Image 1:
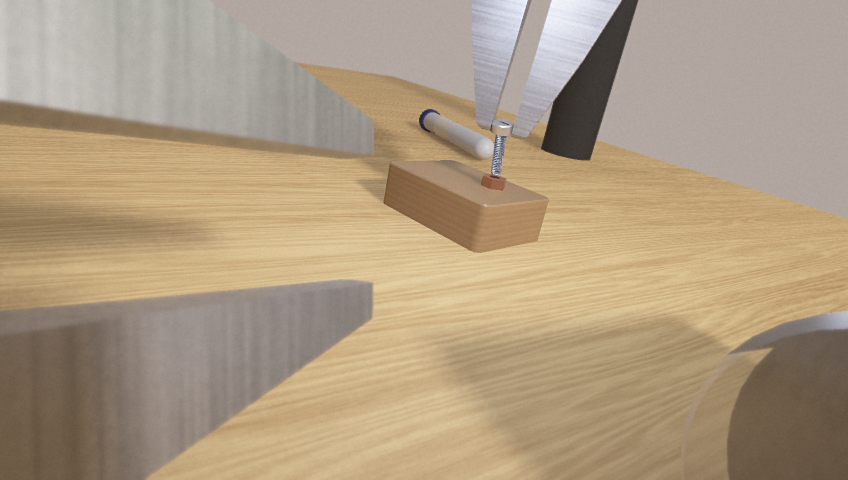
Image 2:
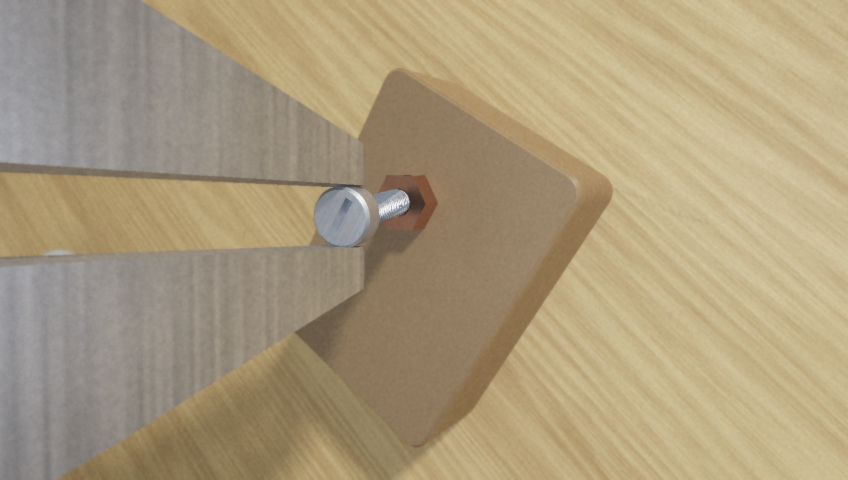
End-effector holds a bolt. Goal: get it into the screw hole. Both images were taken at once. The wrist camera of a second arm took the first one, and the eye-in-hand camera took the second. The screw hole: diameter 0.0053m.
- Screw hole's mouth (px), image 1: [494, 177]
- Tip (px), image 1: [495, 173]
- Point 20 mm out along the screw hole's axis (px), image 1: [505, 134]
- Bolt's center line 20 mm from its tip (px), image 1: [501, 131]
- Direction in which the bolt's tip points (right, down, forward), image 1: [-0.05, 0.84, 0.54]
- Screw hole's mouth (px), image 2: [399, 202]
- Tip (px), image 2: [397, 202]
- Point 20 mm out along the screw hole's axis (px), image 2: [329, 206]
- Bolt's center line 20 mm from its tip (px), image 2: [351, 214]
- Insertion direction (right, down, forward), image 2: [0.53, -0.09, 0.84]
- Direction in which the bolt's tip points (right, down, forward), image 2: [0.32, -0.16, 0.93]
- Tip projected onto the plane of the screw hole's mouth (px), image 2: [404, 201]
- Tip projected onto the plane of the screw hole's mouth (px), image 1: [494, 177]

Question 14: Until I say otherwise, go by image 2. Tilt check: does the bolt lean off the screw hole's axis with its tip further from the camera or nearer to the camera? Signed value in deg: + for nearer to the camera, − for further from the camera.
-13

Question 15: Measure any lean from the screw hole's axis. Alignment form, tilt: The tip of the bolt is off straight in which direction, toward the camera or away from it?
The tip is off straight by 13° away from the camera.

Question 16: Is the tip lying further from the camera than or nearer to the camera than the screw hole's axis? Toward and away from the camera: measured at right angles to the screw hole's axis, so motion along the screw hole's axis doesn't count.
Nearer

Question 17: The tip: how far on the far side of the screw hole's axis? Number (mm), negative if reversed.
-1.2

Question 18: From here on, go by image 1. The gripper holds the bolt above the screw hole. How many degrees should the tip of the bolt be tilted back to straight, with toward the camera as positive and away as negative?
+13°

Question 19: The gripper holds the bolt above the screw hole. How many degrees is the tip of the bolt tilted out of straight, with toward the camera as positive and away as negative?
-13°
